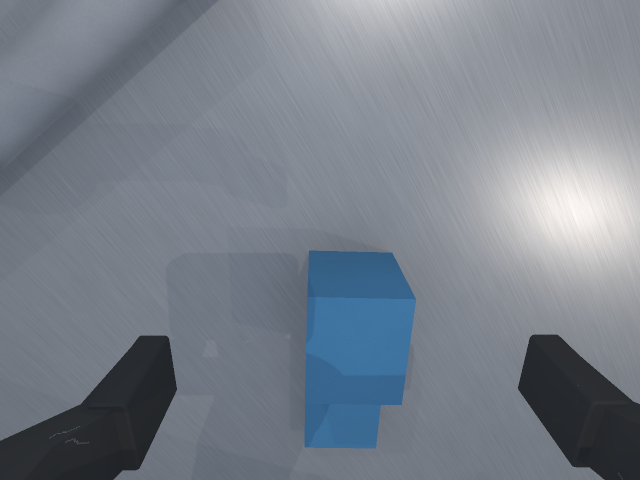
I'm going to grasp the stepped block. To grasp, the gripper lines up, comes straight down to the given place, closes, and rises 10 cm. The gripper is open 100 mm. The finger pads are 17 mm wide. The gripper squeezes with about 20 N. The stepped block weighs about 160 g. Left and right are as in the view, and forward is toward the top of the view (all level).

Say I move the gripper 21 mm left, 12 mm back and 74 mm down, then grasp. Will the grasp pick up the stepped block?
No

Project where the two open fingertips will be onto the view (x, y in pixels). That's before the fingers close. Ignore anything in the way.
(187, 282) and (395, 282)
